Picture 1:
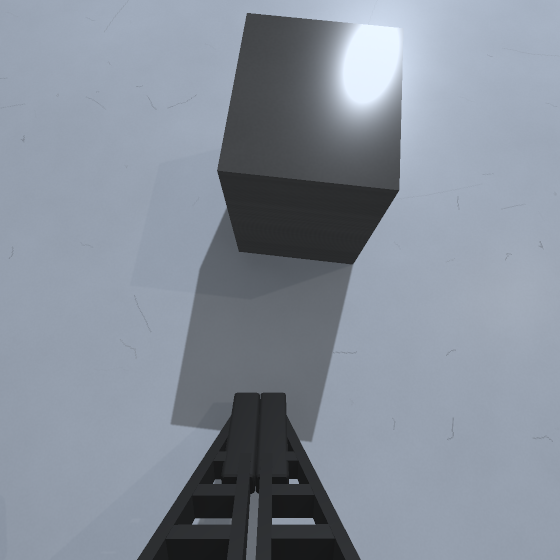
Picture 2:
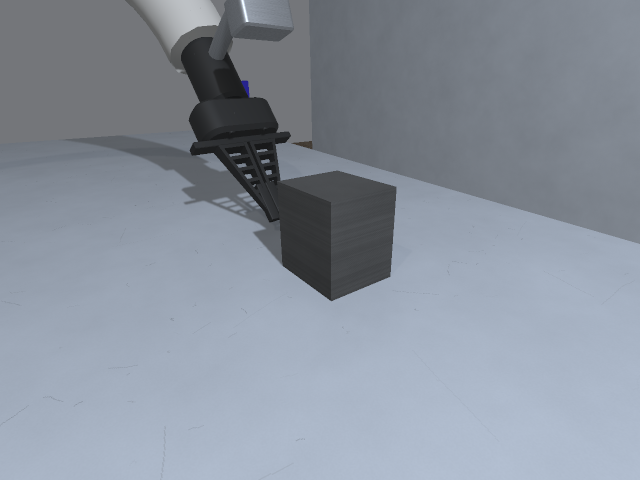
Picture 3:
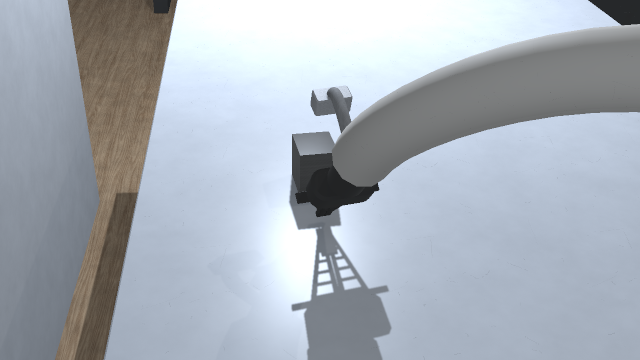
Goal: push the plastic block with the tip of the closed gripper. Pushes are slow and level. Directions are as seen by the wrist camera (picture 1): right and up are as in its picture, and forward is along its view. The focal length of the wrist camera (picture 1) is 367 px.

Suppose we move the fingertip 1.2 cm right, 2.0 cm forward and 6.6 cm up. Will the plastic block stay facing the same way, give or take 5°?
Yes

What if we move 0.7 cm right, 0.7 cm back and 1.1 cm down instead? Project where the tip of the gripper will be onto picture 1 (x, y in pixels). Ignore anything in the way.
(279, 439)
